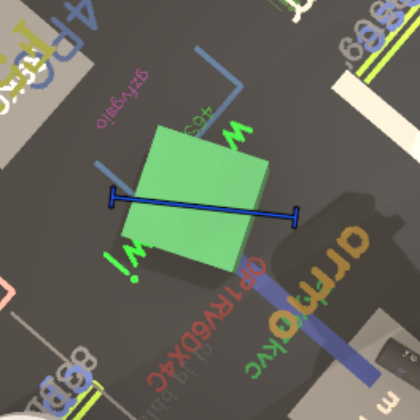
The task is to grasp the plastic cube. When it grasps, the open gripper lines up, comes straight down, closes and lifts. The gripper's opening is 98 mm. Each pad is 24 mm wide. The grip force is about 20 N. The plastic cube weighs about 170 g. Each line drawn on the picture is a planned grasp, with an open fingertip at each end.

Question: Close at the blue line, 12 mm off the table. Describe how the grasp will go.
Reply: It's held firmly, and lifts cleanly.
